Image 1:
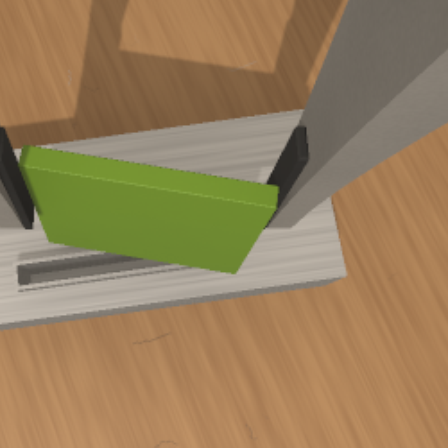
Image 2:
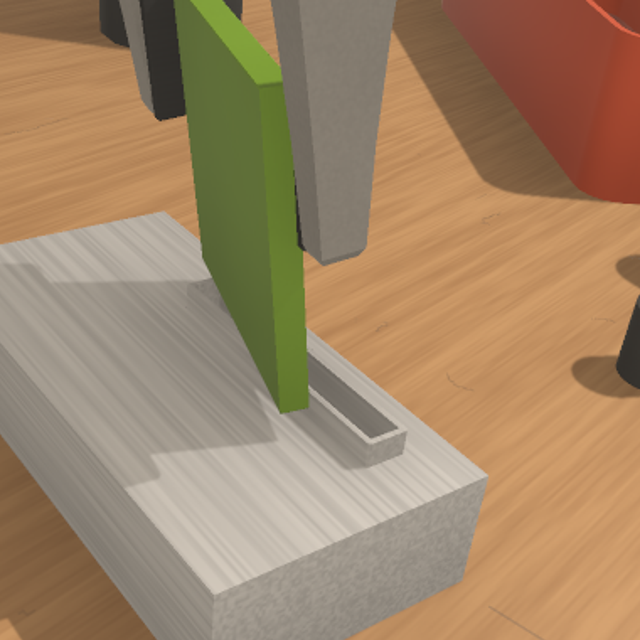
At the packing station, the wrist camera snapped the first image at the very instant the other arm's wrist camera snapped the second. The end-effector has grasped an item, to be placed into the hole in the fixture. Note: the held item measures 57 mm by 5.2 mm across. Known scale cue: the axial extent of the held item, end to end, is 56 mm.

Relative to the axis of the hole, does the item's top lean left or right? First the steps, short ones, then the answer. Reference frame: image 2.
Lower end at x=250, y=326
50 mm back along its center line: x=229, y=63
If it were straight, that would be at x=267, y=62
The difference has a component of 38.3 px left
At about 6.23 px/mm, that's 38.3 / 6.23 = 6.1 mm
Its top leans asin(6.1 / 50) = 7° that way, so its lower end points right
=> Left

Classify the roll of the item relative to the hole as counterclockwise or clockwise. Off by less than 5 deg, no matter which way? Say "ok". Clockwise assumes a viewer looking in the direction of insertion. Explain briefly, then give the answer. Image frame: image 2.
Across its lower end, its midline runs from x=237, y=329 to x=263, y=324
Matched to the hole, that would run from x=239, y=331 to x=262, y=322
So it's rolled about 18° clockwise
=> Clockwise

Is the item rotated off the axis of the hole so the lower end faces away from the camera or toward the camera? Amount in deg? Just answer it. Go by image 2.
2 deg away

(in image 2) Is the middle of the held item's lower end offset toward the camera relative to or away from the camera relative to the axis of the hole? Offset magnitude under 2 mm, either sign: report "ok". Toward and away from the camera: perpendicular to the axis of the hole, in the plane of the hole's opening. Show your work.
Lower end at x=250, y=326, hole at x=288, y=351
Gap along the axis ≈ 0.8 mm
Pushed straight in, it lands at x=250, y=330
Its miss has a component of 18.0 px away from the camera
Scale that way ≈ 2.81 px/mm
Offset = 18.0 / 2.81 = 6.4 mm
=> Away

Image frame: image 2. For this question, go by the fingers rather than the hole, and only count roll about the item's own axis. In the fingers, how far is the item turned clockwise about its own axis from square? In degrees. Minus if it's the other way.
10
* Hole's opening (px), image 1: x=112, y=262
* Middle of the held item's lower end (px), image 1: x=142, y=250
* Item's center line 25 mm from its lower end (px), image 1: x=144, y=222
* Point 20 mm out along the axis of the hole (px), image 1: x=108, y=251
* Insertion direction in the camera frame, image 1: [0.03, 0.22, 0.98]
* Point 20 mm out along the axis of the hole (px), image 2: x=297, y=255
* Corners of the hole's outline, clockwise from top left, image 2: x=194, y=285, x=220, y=278, x=399, y=428, x=370, y=439
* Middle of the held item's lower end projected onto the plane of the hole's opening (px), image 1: x=142, y=250
